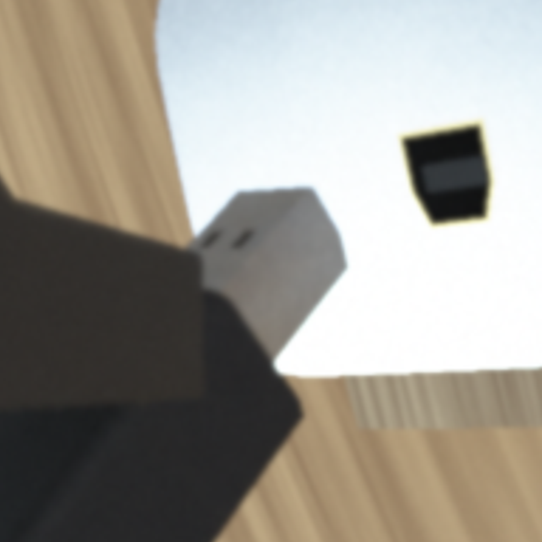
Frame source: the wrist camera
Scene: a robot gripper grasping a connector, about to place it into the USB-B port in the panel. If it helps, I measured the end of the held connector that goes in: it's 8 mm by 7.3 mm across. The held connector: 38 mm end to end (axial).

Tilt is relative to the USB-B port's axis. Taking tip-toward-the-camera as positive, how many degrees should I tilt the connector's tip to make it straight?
-9 degrees

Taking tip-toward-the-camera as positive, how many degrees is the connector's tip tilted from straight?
9 degrees

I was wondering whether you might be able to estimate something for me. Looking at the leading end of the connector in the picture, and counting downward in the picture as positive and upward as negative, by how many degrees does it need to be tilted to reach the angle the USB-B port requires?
+25°
